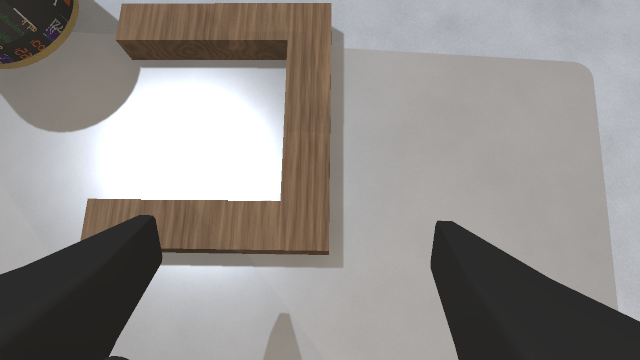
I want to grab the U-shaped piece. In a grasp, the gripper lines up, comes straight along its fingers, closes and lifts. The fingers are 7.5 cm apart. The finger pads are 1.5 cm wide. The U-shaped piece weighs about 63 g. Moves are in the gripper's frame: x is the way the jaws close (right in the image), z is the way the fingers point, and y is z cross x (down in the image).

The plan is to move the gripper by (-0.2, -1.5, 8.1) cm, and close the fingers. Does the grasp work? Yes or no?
No

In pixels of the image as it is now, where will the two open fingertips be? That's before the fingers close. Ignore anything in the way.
(220, 110) and (391, 112)

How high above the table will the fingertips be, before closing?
2.3 cm
